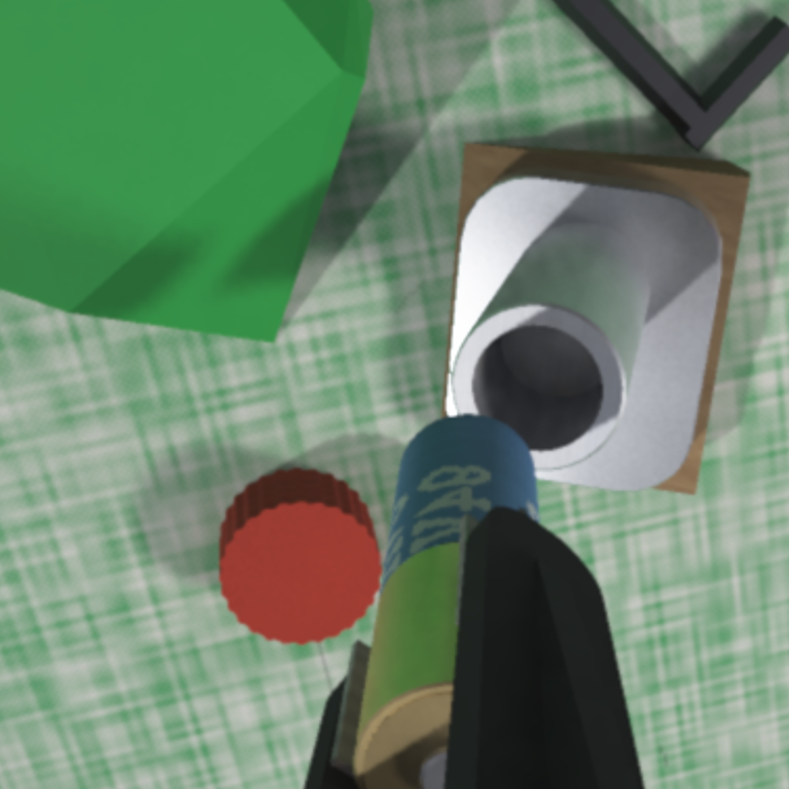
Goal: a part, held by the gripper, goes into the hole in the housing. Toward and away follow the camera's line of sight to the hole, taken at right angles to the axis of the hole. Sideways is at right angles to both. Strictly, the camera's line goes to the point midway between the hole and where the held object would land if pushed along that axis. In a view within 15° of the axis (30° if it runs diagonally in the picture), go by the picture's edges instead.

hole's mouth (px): (537, 389)
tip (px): (467, 475)
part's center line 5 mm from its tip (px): (466, 496)
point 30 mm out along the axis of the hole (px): (491, 491)
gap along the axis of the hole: 13.6 mm
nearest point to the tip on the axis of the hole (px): (518, 430)
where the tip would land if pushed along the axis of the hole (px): (489, 431)
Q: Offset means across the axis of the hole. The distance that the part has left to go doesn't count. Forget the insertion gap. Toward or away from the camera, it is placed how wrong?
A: Too far away from the camera
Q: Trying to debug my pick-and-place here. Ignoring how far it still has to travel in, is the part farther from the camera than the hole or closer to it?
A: Farther
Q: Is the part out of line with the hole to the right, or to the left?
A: left
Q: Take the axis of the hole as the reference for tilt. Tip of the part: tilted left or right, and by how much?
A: Left by 10°
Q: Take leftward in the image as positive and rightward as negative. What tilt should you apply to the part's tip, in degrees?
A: -10°
